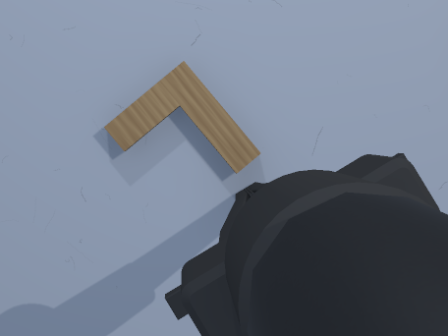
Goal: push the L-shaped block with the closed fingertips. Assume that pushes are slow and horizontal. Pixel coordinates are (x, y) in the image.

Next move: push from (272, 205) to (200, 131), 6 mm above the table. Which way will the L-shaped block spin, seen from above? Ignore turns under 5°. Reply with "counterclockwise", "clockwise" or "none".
none
